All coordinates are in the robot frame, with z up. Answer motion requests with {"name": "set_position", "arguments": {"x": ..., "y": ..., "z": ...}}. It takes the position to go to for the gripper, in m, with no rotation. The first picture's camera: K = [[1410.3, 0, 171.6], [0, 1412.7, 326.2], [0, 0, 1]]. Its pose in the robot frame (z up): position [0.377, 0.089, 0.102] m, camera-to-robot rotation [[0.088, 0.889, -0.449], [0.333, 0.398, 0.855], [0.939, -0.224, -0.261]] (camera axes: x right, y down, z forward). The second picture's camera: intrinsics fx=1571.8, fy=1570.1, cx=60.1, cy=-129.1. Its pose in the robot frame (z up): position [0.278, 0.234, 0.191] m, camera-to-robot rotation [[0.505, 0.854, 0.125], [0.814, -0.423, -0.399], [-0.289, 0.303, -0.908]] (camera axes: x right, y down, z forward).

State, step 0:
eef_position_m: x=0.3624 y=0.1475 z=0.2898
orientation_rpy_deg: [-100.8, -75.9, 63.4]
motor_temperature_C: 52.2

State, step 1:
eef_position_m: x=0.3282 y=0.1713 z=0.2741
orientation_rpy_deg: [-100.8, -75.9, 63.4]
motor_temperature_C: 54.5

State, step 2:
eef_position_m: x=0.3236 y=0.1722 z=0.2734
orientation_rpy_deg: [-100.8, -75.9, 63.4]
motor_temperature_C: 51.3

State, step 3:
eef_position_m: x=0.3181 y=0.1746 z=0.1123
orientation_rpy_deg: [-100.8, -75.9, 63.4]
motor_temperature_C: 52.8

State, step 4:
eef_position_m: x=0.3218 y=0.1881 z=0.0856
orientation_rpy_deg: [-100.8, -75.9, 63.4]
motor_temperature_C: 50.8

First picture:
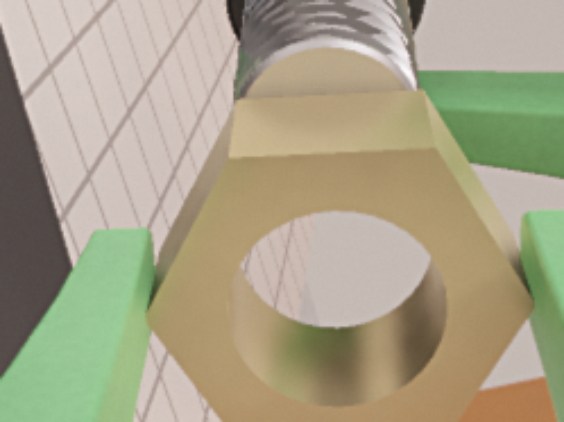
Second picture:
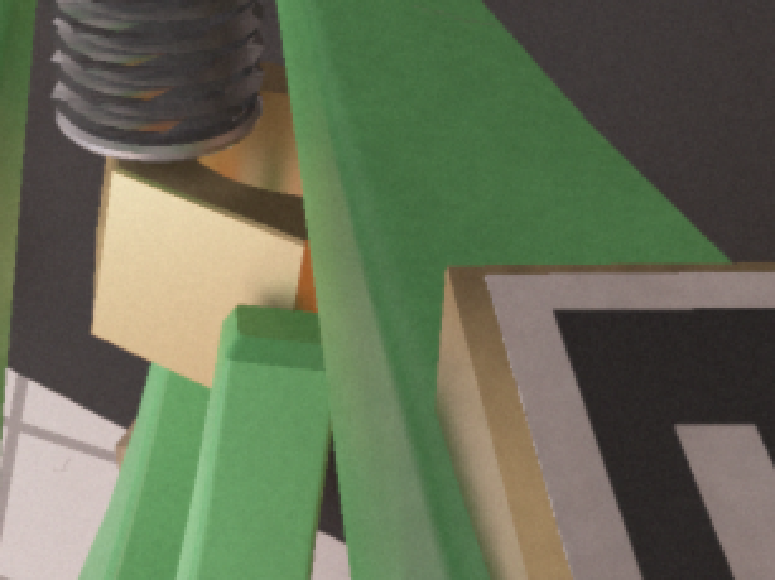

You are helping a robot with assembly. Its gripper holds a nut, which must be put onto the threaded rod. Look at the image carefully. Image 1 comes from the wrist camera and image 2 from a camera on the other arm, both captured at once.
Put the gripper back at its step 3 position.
{"name": "set_position", "arguments": {"x": 0.3181, "y": 0.1746, "z": 0.1123}}
